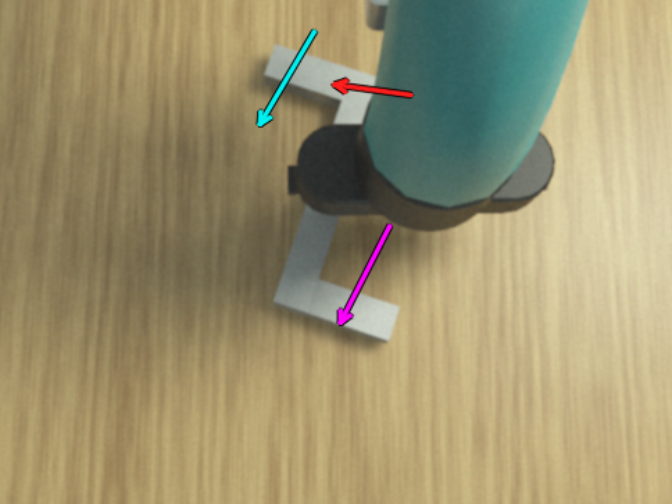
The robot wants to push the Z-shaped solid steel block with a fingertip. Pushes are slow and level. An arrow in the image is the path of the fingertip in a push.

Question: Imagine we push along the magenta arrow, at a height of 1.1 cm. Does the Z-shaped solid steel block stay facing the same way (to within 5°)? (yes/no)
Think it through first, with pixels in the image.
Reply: The push goes from (389, 226) to (340, 322).
In the image, it goes mostly down.
The center of mass is at (329, 191).
The push's line passes right of the center of mass.
Pushing down, right of the center of mass, turns it clockwise.
Answer: no
